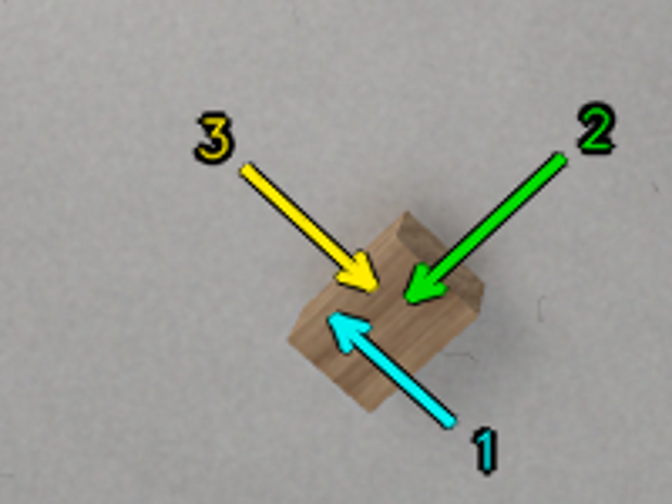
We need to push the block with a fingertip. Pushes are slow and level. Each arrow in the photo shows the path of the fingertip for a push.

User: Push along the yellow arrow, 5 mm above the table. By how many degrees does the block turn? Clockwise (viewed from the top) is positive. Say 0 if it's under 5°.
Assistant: 0
